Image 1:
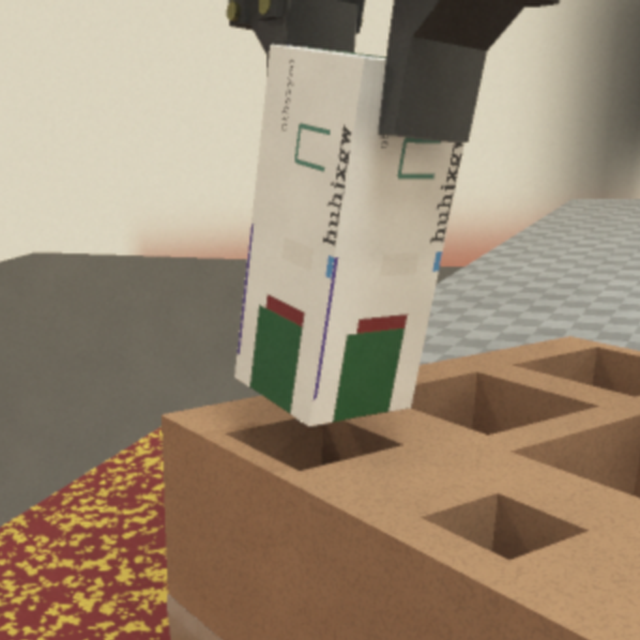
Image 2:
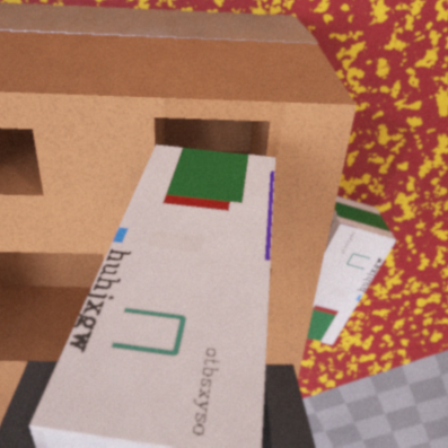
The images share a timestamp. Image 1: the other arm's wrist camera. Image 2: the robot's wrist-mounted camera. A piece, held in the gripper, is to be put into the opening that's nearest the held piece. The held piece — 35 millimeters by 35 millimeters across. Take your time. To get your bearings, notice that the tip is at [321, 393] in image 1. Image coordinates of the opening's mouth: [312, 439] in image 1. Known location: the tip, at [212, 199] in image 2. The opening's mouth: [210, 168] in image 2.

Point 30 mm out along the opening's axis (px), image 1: [315, 333]
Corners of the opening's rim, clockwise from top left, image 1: [223, 433], [323, 412], [405, 444], [299, 471]
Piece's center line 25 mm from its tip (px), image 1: [334, 306]
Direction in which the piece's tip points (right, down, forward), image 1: [-0.10, 0.90, 0.43]
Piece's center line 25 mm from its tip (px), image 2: [200, 253]
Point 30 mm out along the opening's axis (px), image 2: [211, 225]
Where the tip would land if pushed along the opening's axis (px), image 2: [212, 177]
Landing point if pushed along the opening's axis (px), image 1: [320, 436]
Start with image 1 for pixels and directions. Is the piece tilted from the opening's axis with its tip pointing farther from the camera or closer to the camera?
Farther
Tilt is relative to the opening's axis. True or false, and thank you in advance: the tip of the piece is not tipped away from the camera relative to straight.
False
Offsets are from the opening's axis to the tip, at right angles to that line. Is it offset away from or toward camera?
Away
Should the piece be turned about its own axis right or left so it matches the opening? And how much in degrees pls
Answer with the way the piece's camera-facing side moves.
0°
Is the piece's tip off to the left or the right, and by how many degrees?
The left, 7°
